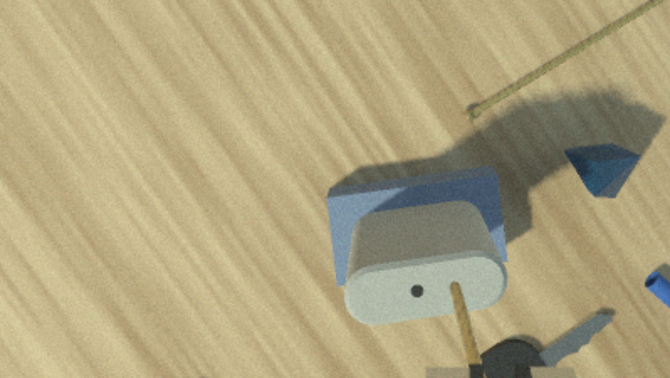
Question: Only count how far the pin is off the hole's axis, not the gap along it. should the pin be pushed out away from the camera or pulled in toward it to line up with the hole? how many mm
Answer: pushed out away from the camera, 14.9 mm

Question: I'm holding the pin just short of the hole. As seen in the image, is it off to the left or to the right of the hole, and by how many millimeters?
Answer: To the right, 7.4 mm
